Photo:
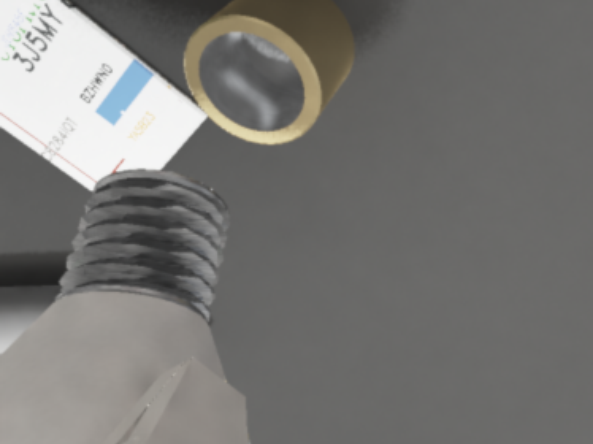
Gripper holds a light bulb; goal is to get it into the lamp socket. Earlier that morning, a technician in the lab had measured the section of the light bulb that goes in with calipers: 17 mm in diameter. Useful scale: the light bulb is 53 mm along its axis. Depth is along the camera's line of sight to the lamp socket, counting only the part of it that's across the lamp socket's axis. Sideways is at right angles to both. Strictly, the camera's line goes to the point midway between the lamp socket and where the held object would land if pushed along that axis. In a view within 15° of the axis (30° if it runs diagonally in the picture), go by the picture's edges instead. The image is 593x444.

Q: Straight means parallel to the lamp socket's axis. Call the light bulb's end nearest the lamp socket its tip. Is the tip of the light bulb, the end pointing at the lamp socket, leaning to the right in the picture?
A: No
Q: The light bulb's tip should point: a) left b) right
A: b
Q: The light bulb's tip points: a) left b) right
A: a
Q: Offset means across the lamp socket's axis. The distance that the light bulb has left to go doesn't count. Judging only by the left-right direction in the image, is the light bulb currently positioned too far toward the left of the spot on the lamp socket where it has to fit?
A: No
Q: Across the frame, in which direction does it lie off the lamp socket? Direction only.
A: right
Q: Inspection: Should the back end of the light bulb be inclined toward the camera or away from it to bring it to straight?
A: The back end should be inclined 9° toward the camera.
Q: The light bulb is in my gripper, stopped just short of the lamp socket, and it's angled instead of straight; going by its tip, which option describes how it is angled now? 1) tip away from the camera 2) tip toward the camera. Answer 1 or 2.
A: 2
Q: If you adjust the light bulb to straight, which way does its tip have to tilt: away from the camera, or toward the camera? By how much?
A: Away from the camera, 9 degrees
